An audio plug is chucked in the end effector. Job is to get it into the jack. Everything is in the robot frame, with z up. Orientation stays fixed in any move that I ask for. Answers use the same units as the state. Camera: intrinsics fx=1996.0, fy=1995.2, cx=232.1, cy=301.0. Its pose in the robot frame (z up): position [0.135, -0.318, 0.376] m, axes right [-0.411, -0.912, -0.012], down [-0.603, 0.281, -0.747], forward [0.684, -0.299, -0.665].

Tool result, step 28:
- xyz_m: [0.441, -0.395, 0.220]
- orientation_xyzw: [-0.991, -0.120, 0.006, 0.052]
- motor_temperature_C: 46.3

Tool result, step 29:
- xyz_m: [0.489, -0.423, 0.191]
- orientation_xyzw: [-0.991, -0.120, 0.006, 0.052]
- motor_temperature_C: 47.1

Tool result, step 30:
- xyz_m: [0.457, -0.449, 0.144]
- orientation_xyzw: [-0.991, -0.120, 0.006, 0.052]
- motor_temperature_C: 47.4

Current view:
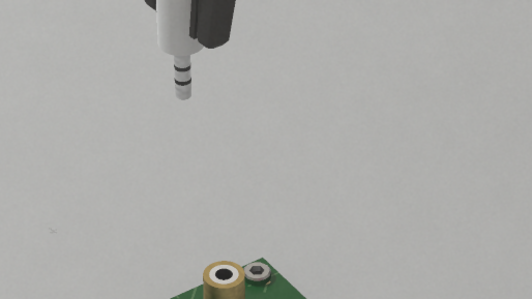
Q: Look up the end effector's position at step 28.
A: [0.441, -0.395, 0.220]
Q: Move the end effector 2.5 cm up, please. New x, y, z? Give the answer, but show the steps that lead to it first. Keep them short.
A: Now at [0.457, -0.449, 0.144]
Move by [0.000, 0.000, 0.025]
x: 0.457 + 0.000 = 0.457
y: -0.449 + 0.000 = -0.449
z: 0.144 + 0.025 = 0.169
=> [0.457, -0.449, 0.169]
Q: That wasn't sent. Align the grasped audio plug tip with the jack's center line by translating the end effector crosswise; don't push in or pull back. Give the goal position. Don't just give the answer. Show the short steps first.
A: Now at [0.457, -0.449, 0.144]
Move by [-0.003, -0.008, 0.000]
x: 0.457 - 0.003 = 0.454
y: -0.449 - 0.008 = -0.457
z: 0.144 + 0.000 = 0.144
=> [0.454, -0.457, 0.144]
